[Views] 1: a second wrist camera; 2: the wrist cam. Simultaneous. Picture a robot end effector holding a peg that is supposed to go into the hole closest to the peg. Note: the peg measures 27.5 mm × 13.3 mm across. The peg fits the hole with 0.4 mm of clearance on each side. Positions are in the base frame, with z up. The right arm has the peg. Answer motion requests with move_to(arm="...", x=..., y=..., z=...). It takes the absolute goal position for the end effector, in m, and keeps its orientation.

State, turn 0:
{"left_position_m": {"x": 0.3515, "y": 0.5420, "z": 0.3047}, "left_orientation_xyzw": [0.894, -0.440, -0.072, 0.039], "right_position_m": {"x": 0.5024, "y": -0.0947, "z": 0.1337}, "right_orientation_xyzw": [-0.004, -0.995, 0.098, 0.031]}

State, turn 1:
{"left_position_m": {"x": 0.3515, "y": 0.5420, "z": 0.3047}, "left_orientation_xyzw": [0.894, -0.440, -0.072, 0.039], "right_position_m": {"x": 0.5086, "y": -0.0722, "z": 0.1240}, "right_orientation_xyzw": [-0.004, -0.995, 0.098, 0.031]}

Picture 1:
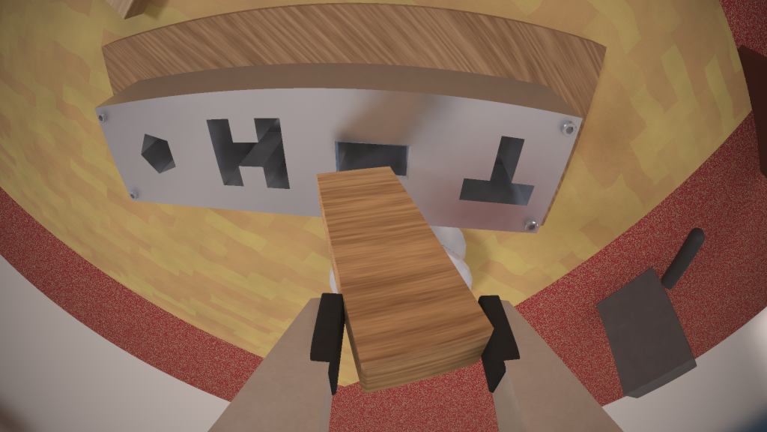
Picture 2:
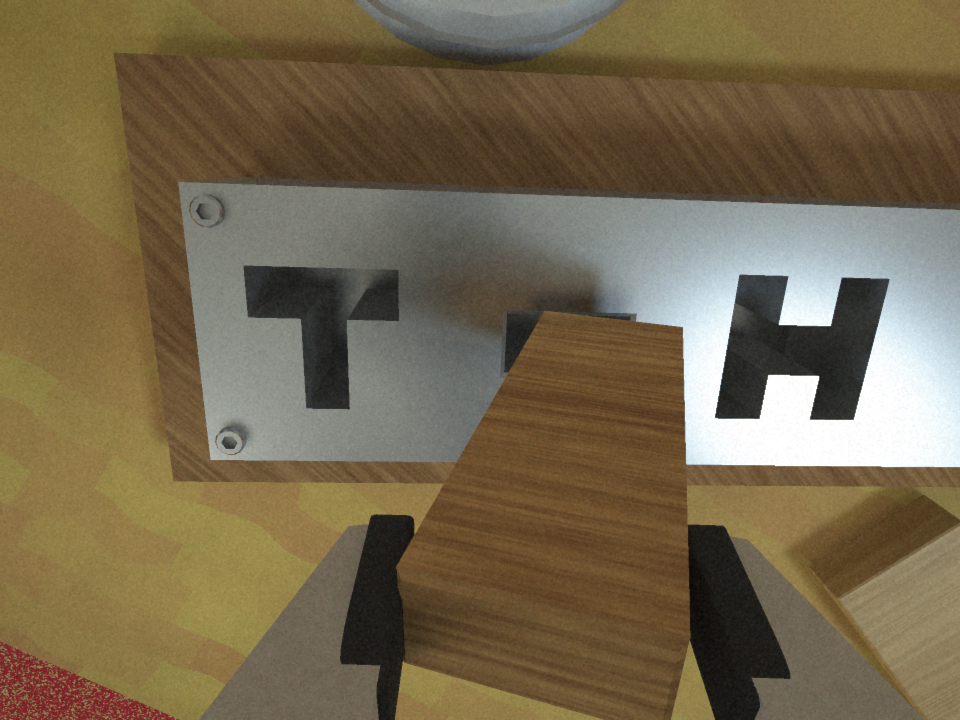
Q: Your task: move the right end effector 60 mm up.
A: move_to(arm="right", x=0.5086, y=-0.0722, z=0.1840)
